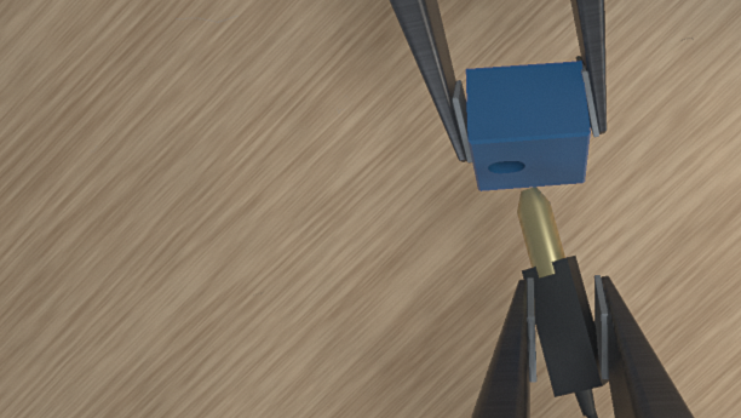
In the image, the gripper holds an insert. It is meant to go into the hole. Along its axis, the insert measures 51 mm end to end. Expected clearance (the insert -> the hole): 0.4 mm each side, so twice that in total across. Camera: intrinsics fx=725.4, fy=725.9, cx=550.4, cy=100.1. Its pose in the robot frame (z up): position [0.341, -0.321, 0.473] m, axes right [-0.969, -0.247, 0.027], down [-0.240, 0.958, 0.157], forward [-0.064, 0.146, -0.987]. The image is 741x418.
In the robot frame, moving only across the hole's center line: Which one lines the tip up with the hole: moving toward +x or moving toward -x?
+x

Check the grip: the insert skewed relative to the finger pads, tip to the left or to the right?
Left

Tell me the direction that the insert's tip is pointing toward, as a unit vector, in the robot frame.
[0.47, -0.80, -0.38]

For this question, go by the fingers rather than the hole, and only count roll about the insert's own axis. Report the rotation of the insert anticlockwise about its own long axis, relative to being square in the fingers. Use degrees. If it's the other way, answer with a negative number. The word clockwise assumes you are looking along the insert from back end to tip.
24

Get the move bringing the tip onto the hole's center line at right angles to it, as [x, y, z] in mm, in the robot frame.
[5.2, 1.8, 0.1]

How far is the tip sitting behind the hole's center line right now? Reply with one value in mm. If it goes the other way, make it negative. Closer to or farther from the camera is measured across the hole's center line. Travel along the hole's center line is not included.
-0.2

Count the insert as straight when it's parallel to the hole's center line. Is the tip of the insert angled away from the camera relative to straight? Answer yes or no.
no

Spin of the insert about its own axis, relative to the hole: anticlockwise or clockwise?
Anticlockwise

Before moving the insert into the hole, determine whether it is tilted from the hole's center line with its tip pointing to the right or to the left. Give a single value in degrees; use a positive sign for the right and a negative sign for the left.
-11

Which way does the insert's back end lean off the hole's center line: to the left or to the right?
Right

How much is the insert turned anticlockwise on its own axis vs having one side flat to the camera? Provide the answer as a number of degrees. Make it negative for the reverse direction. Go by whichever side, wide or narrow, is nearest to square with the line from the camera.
23

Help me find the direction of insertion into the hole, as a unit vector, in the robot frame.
[0.26, -0.73, -0.63]
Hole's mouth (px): (506, 167)
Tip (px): (528, 189)
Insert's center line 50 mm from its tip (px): (581, 383)
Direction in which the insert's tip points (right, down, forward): [-0.27, -0.93, 0.23]

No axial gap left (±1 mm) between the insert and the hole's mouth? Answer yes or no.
No
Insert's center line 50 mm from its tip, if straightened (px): (544, 390)
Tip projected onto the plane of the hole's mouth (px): (526, 165)
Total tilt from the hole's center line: 19°
